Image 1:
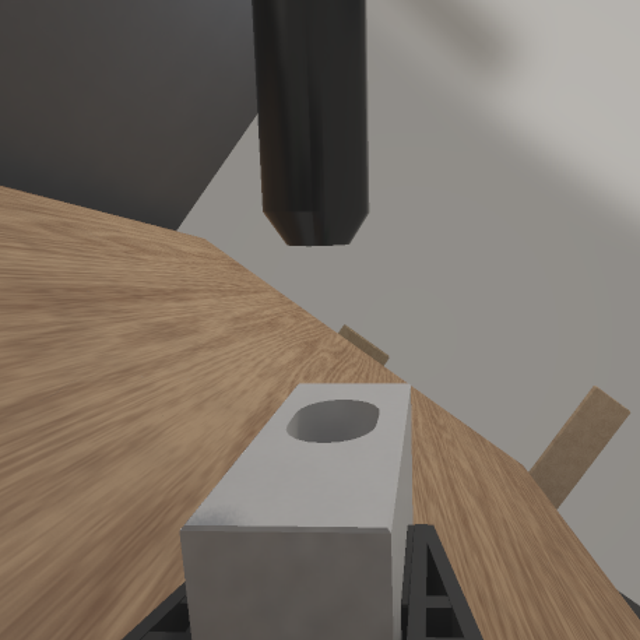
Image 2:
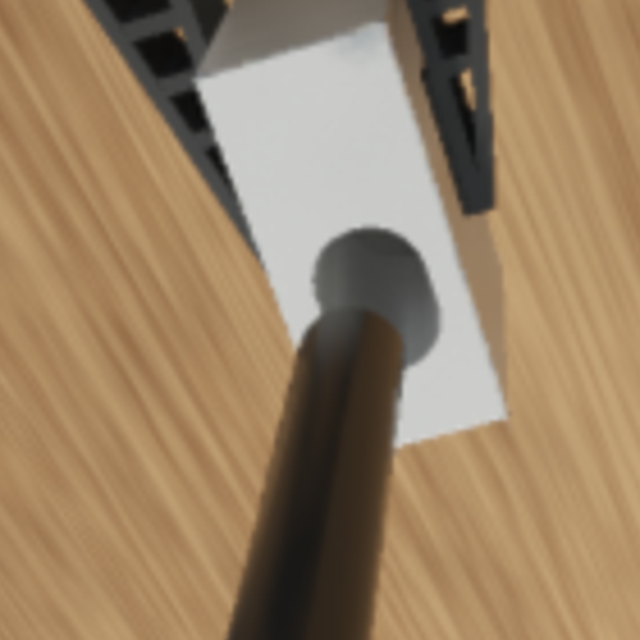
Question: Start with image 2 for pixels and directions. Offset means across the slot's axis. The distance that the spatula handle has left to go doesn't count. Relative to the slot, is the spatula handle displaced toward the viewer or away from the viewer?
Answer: Toward the viewer

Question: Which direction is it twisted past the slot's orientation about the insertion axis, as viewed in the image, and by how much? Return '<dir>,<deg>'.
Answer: clockwise,32

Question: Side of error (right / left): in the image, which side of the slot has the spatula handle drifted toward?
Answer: Left

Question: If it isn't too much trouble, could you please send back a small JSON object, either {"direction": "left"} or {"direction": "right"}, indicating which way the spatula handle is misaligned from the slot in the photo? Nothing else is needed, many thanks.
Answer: {"direction": "left"}

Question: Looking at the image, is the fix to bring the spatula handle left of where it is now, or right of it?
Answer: The fix is to bring it right.
